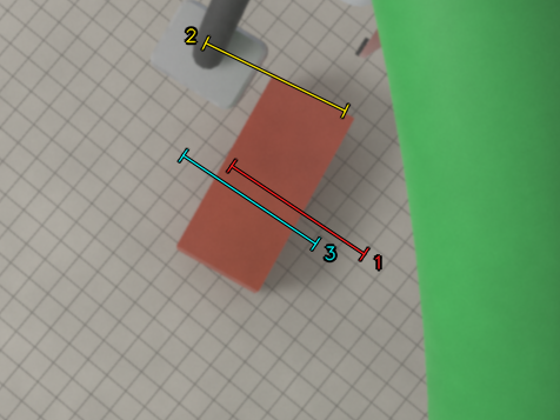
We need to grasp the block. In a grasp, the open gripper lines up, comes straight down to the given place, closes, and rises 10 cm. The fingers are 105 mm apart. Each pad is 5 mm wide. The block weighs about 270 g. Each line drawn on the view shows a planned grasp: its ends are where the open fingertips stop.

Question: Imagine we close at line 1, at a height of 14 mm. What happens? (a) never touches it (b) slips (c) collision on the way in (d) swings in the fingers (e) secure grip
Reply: c
